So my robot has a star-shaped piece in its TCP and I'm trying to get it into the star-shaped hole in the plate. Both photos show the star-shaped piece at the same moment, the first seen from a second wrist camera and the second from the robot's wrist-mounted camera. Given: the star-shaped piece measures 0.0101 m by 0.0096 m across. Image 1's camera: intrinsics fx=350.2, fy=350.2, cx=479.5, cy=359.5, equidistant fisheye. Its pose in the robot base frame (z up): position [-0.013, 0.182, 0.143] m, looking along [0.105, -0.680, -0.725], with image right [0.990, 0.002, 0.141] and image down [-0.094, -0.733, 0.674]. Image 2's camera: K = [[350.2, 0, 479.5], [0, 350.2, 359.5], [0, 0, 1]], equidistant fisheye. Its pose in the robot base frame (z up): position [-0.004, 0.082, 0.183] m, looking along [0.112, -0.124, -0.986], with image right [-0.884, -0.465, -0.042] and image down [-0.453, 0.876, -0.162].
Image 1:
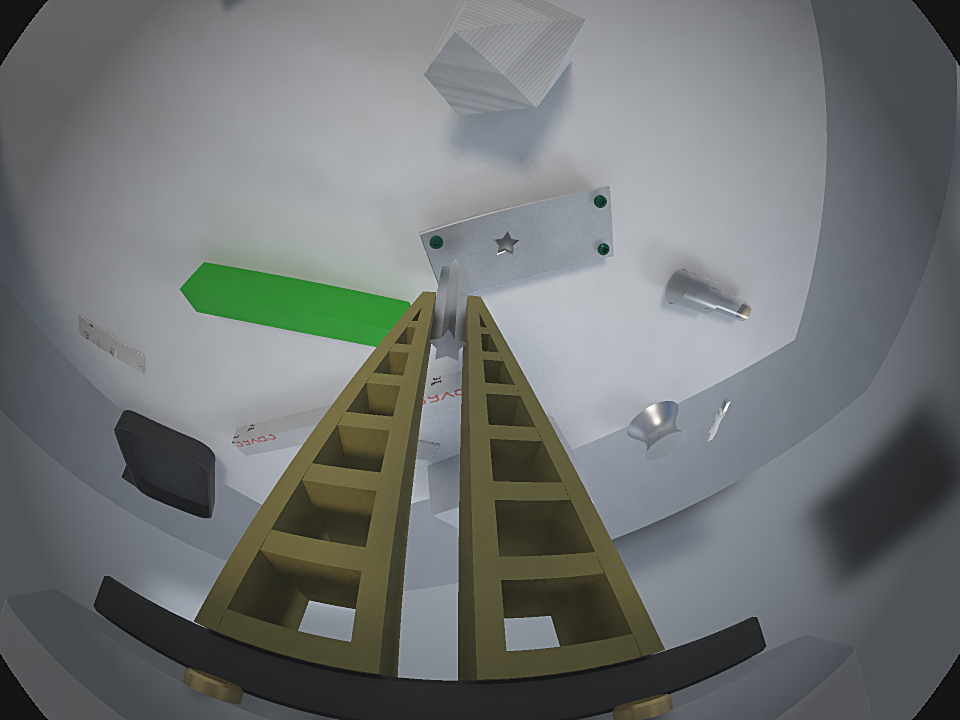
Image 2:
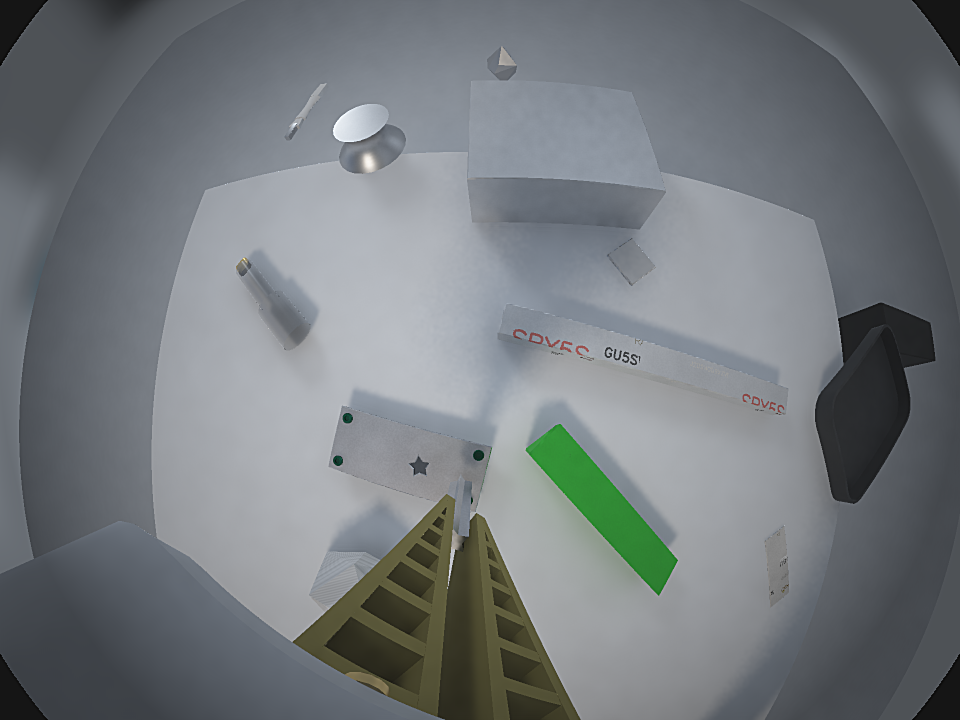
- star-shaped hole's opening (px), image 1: (506, 244)
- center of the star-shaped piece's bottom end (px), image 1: (454, 271)
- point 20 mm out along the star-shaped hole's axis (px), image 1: (517, 266)
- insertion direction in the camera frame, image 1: [-0.14, -0.67, 0.73]
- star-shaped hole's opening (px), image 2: (419, 466)
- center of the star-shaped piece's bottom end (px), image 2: (461, 485)
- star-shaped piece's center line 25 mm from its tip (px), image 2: (458, 507)
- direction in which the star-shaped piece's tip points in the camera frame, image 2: [0.00, 0.00, 1.00]
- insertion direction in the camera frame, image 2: [0.04, 0.16, 0.99]
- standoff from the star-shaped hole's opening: 12.1 mm
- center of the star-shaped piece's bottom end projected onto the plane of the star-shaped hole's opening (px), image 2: (463, 480)
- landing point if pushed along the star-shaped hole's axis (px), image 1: (452, 257)
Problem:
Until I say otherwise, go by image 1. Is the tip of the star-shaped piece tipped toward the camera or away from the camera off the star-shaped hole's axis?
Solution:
away
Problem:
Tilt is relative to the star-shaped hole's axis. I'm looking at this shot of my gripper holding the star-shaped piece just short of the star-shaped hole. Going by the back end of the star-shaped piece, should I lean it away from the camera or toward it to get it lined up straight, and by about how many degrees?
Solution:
Away from the camera, 9°
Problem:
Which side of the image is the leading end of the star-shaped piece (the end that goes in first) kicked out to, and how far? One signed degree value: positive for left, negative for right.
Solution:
-4°
